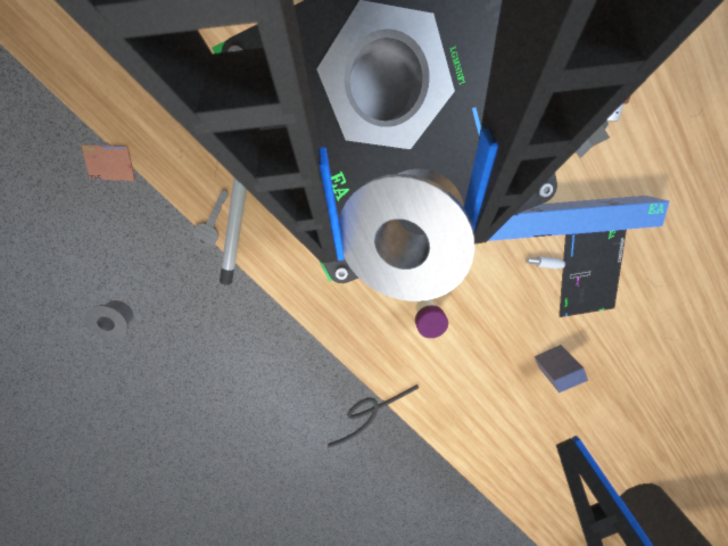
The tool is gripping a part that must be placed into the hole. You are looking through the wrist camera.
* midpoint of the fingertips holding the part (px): [402, 244]
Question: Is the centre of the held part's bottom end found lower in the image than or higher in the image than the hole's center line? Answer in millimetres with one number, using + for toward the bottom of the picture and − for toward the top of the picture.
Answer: 36.7
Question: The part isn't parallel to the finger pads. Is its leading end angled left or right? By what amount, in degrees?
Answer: 25 degrees right
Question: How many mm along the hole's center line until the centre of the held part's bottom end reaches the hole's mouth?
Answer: Hard to tell when looking along the axis: about 33 to 48 mm. A look from the side would help.
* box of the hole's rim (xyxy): [350, 36, 423, 120]
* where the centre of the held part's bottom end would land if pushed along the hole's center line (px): [398, 188]
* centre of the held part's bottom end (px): [419, 212]
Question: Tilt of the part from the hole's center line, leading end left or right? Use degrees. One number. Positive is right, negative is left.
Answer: 23
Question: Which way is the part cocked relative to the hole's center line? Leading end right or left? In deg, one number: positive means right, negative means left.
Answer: 23
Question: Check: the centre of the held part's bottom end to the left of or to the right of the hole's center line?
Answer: right
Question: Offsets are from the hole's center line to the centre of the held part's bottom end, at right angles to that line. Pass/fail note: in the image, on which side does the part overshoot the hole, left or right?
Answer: Right
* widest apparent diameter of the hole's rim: 85 px
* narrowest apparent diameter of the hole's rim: 73 px
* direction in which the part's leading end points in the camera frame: [0.34, -0.56, 0.76]
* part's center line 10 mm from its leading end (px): [410, 228]
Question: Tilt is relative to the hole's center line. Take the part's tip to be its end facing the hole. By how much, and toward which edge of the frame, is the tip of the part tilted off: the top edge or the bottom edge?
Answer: 12° toward the top edge
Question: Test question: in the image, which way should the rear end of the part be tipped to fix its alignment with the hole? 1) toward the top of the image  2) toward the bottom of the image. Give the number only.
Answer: 1
